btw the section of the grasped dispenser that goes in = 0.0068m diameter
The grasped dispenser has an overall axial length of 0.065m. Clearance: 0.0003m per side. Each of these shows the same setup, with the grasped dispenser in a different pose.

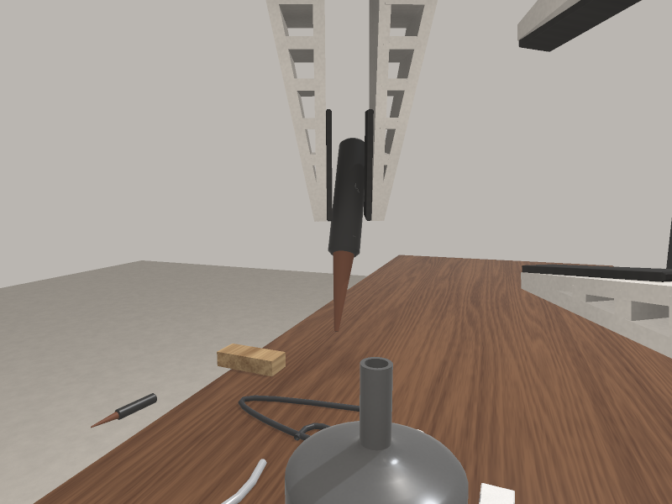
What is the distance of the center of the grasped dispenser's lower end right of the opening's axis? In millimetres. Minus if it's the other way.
-12.2
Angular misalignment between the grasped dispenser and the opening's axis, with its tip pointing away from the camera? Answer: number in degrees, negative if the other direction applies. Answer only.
-27.4
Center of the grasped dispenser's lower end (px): (336, 331)

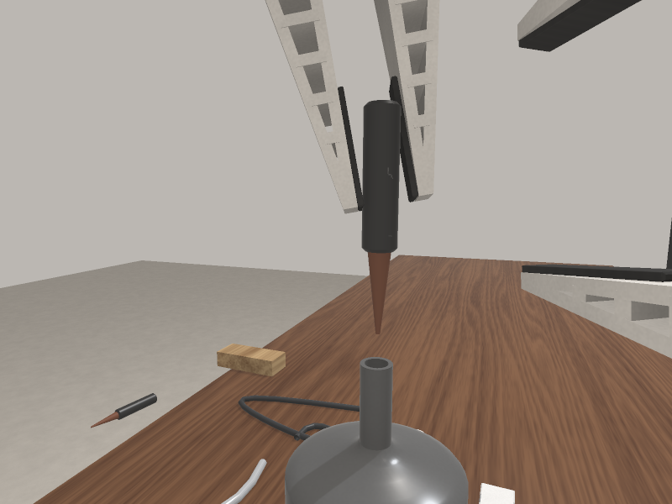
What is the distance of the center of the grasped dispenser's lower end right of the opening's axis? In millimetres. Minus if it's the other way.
0.3
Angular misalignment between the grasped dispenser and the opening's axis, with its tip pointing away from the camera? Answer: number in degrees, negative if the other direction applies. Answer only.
0.1
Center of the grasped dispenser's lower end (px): (377, 333)

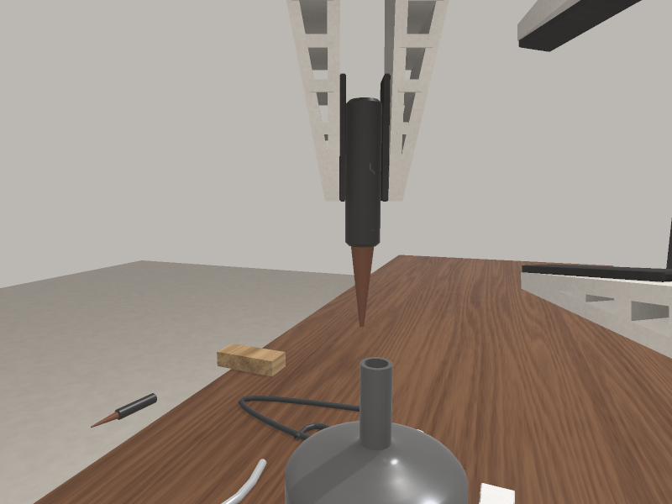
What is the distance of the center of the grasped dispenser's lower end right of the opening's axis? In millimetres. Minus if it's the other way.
-4.6
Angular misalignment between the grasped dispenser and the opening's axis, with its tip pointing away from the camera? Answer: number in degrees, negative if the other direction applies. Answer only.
0.0
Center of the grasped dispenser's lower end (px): (361, 326)

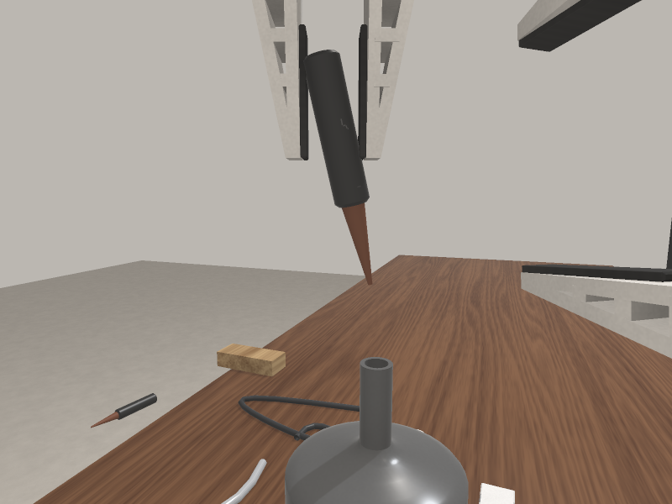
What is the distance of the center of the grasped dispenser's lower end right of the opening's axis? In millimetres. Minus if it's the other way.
-2.2
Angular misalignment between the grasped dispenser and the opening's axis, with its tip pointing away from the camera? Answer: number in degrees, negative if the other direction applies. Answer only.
6.0
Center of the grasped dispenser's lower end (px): (370, 284)

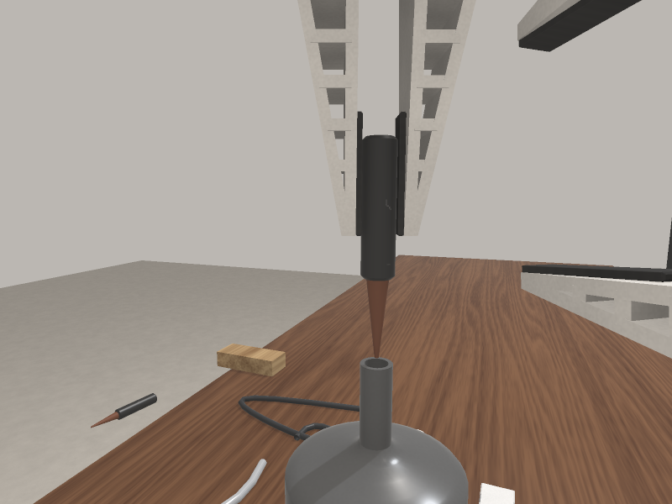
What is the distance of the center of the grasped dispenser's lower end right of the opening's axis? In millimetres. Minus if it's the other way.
0.0
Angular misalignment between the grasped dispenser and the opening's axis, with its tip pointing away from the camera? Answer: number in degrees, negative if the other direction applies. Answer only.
0.0
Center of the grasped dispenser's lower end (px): (376, 357)

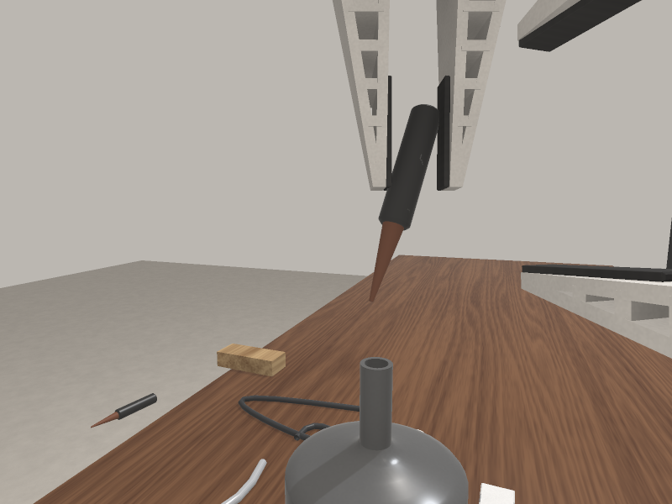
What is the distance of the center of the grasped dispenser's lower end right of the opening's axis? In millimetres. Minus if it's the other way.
-1.9
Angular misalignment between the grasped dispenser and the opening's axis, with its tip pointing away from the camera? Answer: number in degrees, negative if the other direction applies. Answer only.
-21.6
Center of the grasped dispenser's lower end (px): (371, 301)

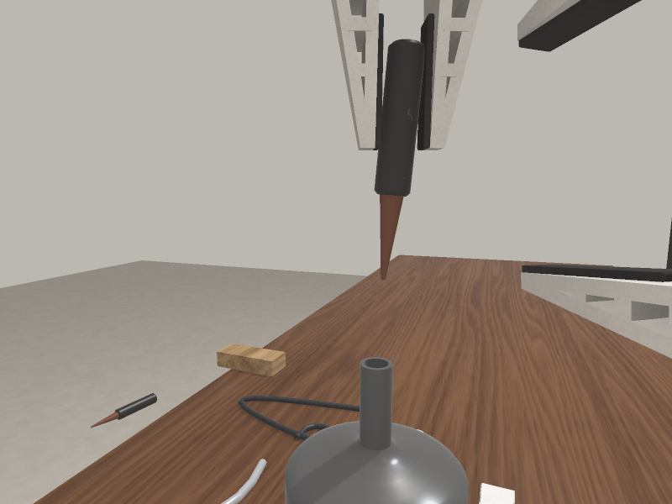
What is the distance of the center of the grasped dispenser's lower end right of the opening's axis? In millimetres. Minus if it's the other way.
1.6
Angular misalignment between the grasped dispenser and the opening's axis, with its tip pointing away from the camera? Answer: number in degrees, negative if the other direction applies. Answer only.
-0.6
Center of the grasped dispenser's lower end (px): (383, 279)

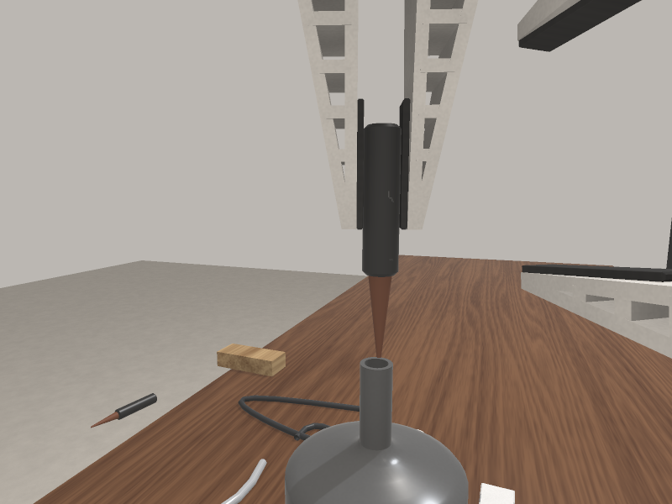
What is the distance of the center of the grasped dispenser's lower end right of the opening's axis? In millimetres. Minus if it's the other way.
0.7
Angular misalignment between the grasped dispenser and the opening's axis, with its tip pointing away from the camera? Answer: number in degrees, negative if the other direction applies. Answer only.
0.0
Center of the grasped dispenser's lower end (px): (378, 357)
